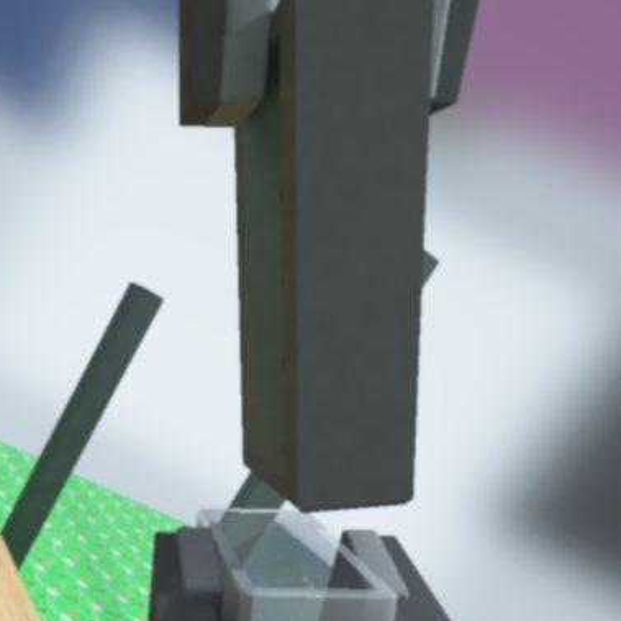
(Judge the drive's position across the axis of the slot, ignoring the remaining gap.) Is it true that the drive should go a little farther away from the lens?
No
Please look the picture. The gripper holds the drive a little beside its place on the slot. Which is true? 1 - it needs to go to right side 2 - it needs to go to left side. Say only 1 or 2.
2
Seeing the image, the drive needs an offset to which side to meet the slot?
The left
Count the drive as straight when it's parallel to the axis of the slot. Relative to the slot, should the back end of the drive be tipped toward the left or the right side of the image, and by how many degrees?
Toward the right side, 6 degrees
